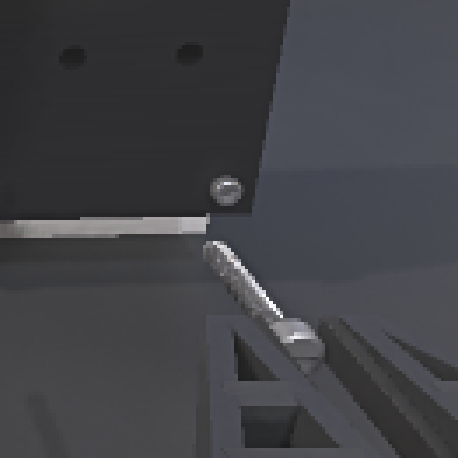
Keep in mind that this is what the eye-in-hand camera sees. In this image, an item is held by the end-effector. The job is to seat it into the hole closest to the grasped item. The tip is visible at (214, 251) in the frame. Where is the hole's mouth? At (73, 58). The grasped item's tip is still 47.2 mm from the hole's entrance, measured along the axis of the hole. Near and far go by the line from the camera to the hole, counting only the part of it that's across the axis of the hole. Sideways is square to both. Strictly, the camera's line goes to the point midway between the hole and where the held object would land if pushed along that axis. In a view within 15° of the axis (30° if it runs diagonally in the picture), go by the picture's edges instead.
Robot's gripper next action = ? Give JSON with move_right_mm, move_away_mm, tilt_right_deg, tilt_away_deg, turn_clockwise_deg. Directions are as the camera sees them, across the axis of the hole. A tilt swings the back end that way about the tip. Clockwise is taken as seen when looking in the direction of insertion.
{"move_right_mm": 0.7, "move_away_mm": -0.9, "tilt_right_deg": 0, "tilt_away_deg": 0, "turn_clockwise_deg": 0}

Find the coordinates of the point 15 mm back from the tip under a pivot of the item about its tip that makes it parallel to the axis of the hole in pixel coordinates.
(291, 351)

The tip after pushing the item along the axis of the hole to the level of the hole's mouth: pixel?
(72, 64)
